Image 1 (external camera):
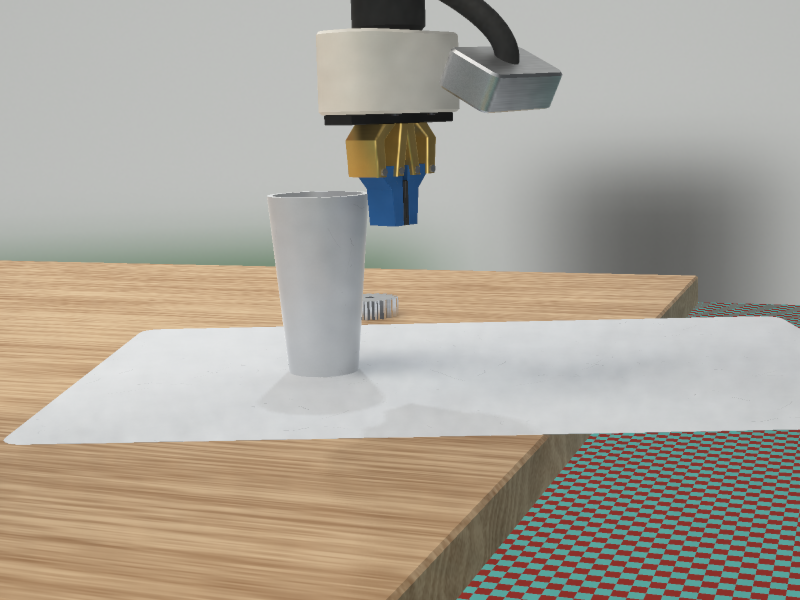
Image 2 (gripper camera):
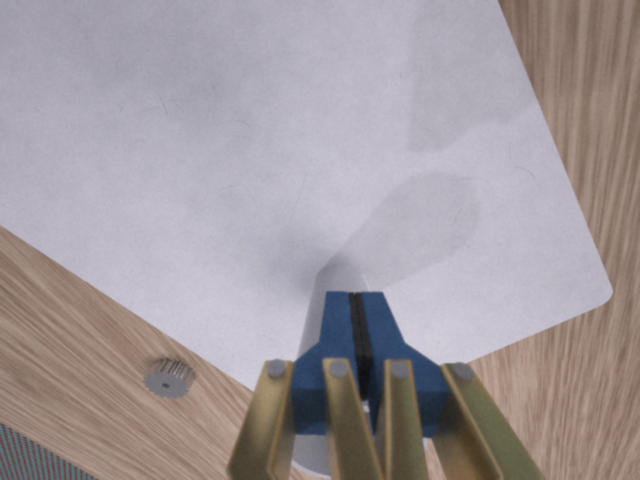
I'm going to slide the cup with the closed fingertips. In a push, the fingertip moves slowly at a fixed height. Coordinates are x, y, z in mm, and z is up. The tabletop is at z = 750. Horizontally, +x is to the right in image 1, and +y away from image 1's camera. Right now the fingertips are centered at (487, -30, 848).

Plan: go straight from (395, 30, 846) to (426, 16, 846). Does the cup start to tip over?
Yes.
